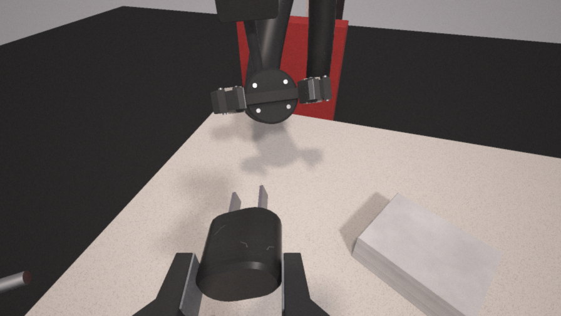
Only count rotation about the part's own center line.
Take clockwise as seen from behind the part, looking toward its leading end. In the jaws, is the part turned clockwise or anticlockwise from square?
anticlockwise
